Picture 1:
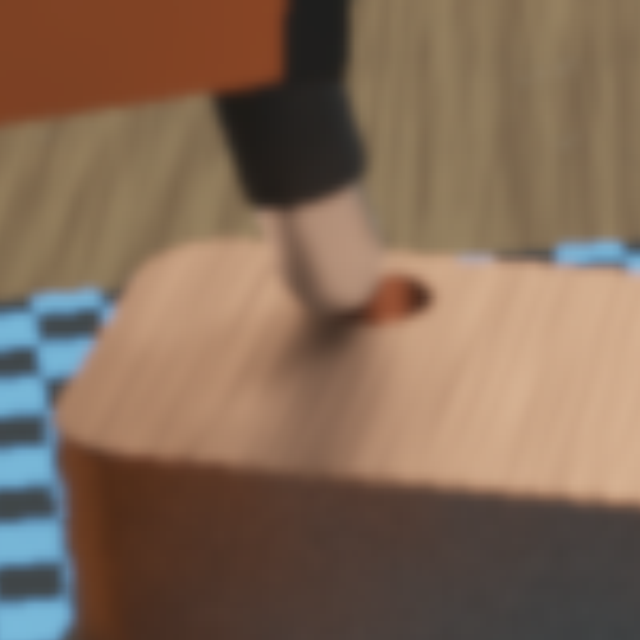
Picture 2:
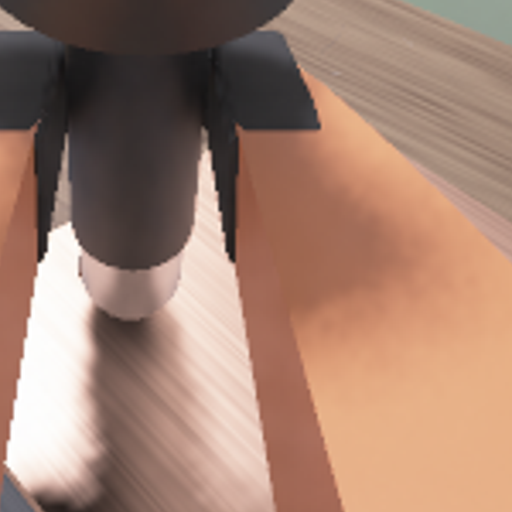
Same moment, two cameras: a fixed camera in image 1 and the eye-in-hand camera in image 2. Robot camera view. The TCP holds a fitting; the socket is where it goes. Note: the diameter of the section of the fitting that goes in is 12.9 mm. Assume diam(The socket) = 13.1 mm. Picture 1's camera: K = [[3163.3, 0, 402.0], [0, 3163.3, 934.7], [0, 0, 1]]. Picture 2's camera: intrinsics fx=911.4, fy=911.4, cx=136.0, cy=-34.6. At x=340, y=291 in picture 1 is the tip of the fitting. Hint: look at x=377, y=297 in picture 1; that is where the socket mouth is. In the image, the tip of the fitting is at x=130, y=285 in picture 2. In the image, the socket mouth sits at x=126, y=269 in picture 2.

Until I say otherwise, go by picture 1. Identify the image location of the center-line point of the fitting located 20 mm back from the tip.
x=292, y=136
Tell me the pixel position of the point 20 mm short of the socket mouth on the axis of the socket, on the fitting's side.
x=371, y=139
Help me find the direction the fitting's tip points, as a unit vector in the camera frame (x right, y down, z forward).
[0.26, 0.75, 0.61]
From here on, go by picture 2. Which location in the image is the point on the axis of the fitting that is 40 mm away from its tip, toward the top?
x=137, y=67
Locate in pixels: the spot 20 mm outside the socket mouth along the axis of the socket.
x=149, y=155
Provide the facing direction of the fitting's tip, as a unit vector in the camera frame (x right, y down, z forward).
[-0.02, 0.79, 0.61]
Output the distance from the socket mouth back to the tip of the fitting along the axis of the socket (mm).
2.6 mm
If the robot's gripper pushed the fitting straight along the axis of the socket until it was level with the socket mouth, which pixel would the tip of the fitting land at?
x=127, y=299
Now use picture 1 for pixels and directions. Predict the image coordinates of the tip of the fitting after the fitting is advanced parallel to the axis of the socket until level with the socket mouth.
x=341, y=310
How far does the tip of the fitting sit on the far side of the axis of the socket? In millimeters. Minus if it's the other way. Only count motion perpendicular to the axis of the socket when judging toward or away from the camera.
-3.0
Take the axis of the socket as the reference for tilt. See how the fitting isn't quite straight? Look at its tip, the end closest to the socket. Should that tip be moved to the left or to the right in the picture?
Left
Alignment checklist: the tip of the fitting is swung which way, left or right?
right
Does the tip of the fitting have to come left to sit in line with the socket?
No
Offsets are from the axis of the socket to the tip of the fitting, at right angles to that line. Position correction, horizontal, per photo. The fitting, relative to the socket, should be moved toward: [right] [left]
Right
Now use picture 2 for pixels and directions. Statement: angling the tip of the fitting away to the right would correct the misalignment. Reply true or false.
false
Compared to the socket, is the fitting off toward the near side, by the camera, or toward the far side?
Toward the near side, 5.2 mm.
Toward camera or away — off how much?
5.2 mm toward the camera.
